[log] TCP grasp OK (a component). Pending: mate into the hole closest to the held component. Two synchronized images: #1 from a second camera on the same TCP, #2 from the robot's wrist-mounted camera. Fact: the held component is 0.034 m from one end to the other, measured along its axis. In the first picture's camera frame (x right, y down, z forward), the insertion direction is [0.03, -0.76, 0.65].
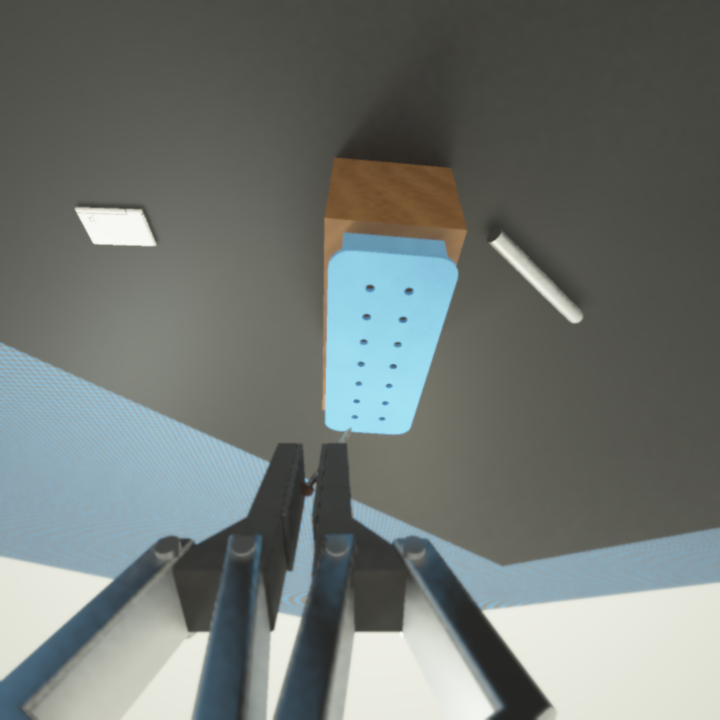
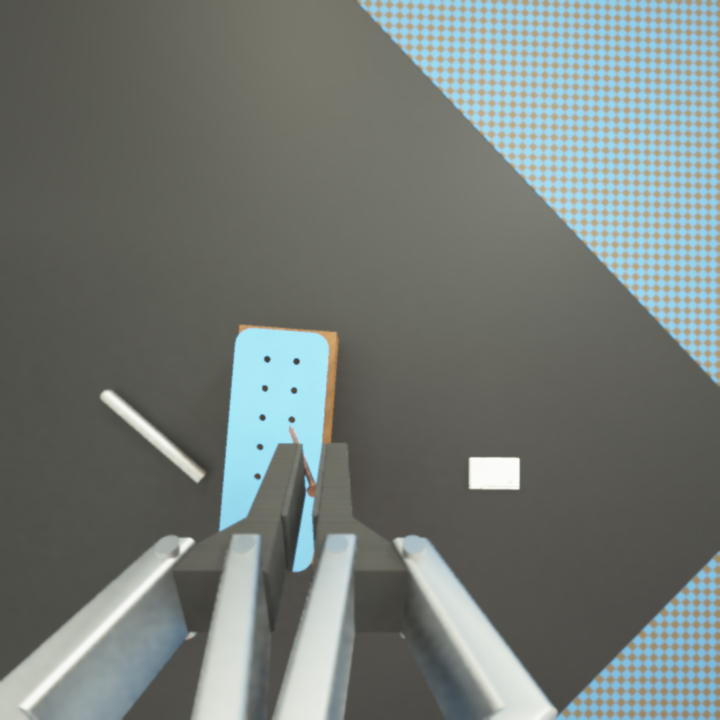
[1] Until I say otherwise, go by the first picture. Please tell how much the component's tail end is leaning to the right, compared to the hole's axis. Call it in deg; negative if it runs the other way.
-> -20
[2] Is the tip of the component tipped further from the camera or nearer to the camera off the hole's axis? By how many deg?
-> 26° further
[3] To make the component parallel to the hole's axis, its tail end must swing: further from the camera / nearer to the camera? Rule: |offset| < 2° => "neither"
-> further
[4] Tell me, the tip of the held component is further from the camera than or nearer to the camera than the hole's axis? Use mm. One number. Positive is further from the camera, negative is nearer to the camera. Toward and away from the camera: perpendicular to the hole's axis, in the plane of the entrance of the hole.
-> 0
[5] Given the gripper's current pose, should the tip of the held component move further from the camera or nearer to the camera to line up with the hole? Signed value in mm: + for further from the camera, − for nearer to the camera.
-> 0
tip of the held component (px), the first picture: (351, 427)
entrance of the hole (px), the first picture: (358, 383)
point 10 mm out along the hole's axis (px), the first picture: (357, 405)
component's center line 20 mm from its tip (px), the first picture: (327, 460)
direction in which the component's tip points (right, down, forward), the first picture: [0.35, -0.36, 0.86]
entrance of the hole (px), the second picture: (291, 419)
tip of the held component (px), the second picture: (289, 425)
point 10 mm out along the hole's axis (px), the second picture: (287, 422)
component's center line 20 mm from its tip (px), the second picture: (303, 460)
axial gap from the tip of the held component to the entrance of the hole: 19 mm
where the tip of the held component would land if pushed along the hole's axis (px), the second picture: (296, 419)
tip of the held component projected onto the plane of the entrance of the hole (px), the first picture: (353, 383)
